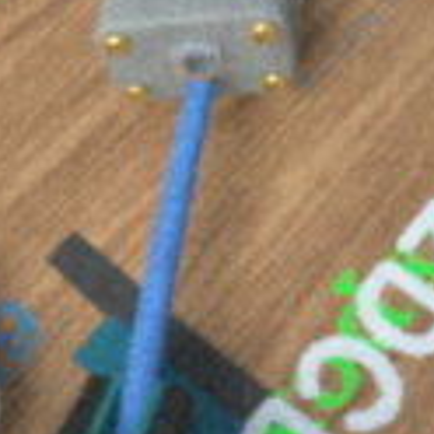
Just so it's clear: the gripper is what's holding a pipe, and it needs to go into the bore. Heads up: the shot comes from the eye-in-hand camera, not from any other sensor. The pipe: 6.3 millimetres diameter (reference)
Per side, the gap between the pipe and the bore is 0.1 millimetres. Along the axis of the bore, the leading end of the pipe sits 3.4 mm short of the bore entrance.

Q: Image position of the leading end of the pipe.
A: (201, 88)
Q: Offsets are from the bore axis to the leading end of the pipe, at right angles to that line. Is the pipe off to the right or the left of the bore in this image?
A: The right
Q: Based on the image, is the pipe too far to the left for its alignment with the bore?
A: No
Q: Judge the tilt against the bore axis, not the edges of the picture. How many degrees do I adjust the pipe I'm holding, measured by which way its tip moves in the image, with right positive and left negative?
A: -6°
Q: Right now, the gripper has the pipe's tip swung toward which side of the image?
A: Right
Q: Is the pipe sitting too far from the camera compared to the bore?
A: Yes
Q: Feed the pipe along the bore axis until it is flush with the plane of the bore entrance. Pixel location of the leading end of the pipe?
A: (202, 76)
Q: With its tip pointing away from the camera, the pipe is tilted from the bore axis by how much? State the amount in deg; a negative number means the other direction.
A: -4
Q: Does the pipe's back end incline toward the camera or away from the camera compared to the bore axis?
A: Away
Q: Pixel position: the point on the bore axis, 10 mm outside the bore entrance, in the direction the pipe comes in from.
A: (193, 101)
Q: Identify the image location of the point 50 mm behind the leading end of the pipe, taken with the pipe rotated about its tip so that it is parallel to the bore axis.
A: (184, 296)
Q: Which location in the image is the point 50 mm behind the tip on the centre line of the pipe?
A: (156, 298)
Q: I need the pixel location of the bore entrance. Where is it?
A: (196, 65)
